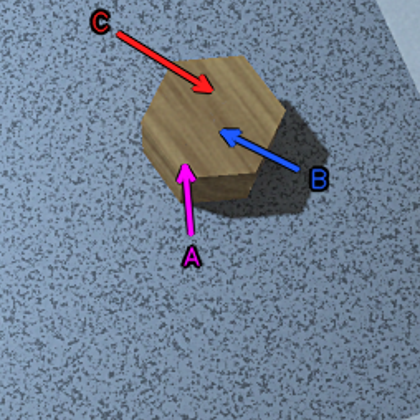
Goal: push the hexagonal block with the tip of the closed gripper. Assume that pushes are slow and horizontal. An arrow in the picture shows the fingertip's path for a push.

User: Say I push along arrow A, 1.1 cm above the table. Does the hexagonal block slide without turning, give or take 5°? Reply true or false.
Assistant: false

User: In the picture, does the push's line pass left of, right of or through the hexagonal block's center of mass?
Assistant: Left of it

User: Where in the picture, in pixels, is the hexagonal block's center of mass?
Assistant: (210, 132)

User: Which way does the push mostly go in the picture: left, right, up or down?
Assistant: up

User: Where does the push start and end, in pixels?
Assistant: From (190, 233) to (185, 167)
